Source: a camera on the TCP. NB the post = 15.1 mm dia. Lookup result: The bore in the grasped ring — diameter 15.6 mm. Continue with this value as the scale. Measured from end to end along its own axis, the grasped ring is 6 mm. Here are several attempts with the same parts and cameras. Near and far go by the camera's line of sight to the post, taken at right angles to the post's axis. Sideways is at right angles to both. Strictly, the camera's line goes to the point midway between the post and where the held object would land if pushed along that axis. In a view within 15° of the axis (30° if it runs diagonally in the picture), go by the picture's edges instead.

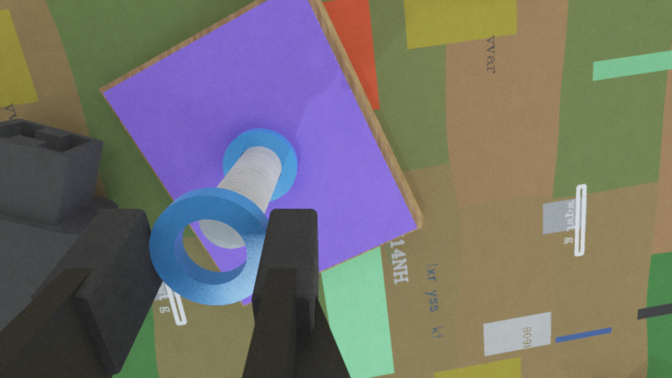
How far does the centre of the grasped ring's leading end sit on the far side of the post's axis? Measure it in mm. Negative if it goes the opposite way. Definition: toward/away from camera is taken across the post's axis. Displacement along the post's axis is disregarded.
0.0
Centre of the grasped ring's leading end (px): (217, 241)

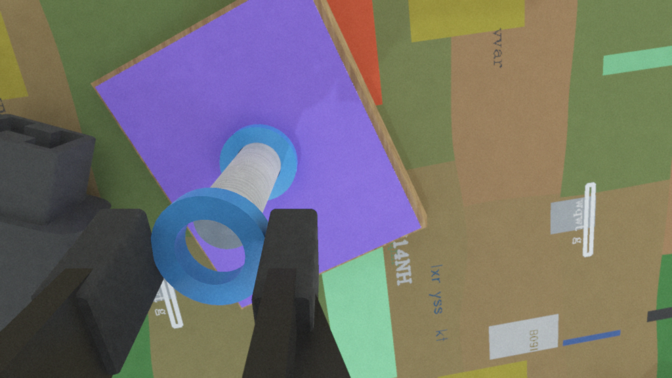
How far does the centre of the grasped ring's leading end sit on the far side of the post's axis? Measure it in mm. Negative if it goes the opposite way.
+2.2
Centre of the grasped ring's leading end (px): (218, 241)

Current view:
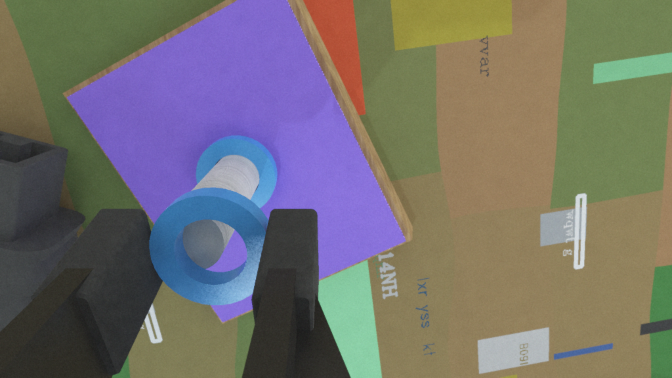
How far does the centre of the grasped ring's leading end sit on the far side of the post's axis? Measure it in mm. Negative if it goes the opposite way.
-3.5
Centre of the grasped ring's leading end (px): (217, 241)

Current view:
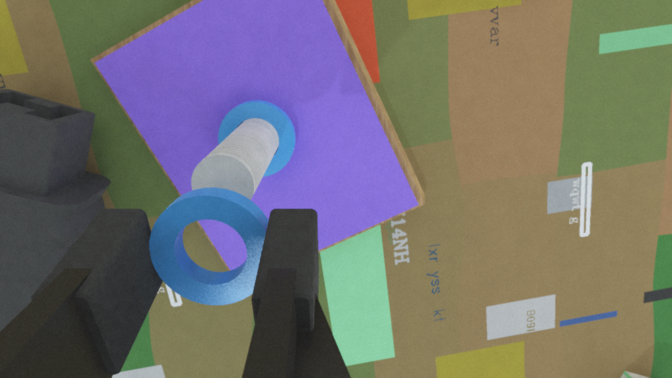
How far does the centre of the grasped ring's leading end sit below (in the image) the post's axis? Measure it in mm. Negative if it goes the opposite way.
+10.1
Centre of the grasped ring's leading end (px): (217, 241)

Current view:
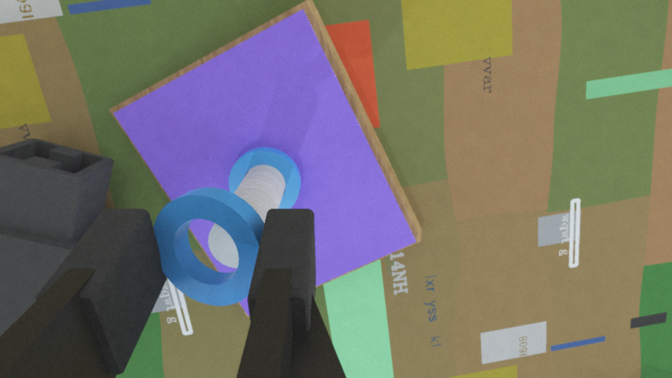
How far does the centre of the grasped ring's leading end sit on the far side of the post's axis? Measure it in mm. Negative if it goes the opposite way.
-6.5
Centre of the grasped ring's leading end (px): (218, 241)

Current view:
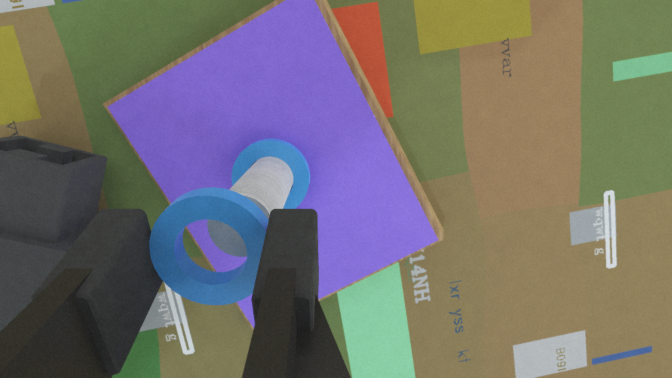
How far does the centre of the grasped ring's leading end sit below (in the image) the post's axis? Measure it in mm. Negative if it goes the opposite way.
+2.7
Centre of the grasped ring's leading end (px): (217, 241)

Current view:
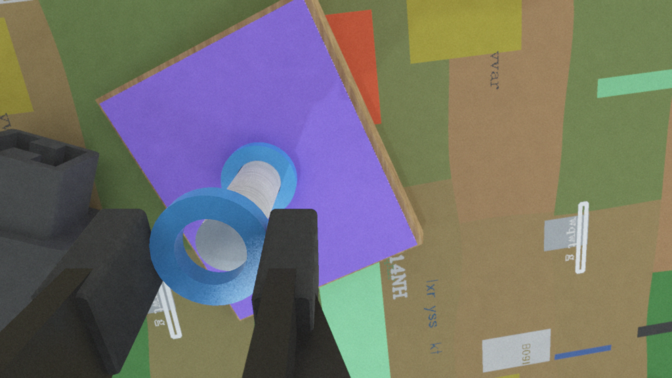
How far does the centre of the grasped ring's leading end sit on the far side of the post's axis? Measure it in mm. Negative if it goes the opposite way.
-3.5
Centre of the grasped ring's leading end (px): (217, 241)

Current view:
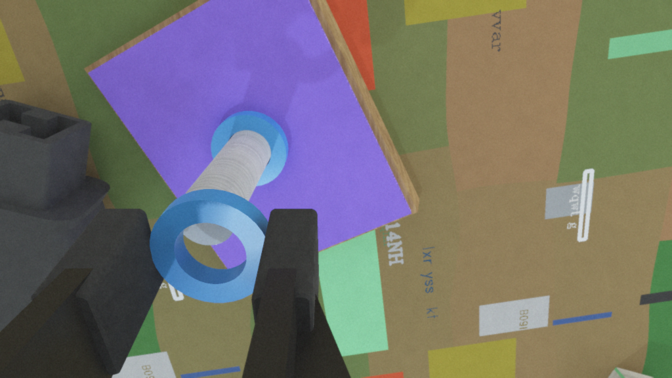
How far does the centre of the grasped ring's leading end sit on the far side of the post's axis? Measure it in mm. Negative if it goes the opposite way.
-3.3
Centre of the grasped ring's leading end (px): (217, 240)
